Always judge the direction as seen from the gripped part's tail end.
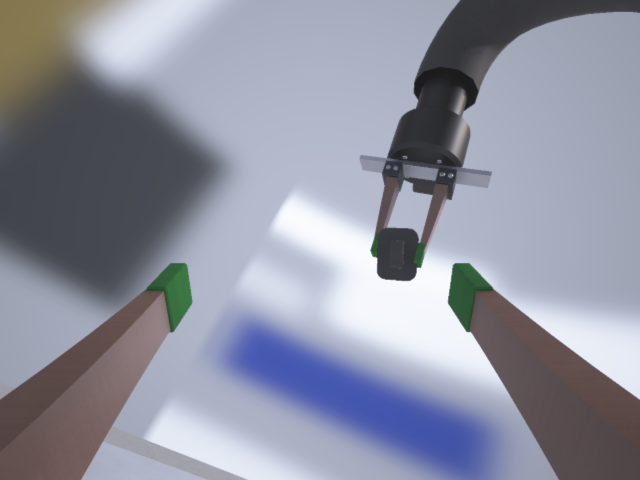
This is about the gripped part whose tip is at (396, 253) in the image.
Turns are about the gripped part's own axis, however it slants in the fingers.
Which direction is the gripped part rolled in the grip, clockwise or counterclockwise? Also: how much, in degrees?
9.4° clockwise
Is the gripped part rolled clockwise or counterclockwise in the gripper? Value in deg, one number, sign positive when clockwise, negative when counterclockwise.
9.4
